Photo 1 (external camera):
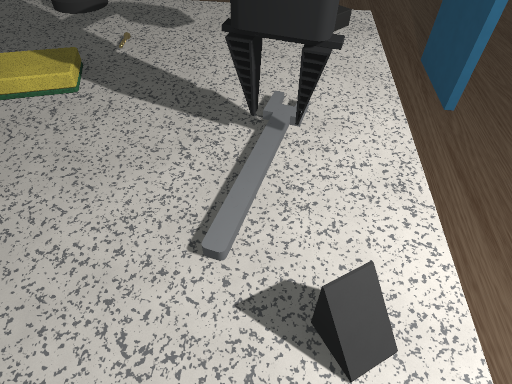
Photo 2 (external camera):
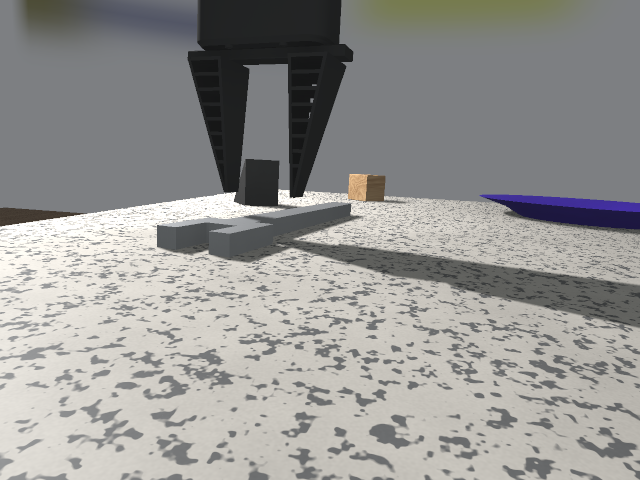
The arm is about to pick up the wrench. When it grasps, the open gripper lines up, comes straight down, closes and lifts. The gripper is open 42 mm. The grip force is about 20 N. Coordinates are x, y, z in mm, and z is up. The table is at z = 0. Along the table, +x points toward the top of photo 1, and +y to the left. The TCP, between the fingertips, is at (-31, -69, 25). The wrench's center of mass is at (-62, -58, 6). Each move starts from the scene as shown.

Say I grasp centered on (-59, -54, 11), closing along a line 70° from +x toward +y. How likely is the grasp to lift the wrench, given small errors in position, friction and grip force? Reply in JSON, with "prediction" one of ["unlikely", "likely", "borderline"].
{"prediction": "borderline"}

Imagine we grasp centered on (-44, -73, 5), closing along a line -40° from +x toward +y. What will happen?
A finger hits the wrench on the way in.

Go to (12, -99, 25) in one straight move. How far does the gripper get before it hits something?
All the way

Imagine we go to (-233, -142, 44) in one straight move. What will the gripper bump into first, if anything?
The wedge

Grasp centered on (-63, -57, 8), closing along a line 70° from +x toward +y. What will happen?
It's held firmly, and lifts cleanly.

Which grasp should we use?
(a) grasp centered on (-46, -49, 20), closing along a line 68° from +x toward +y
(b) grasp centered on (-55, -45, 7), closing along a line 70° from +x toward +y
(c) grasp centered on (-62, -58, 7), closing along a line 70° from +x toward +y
(c)

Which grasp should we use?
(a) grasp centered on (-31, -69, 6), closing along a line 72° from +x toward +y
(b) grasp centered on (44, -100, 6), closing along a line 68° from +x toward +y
(a)

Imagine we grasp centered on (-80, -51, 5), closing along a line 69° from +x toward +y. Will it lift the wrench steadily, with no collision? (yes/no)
yes

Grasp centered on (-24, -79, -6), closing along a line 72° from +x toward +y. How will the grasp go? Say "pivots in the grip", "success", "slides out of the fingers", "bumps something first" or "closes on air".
bumps something first

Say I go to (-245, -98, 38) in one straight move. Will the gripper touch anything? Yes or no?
Yes

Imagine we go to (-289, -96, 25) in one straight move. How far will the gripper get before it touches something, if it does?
About 166 mm
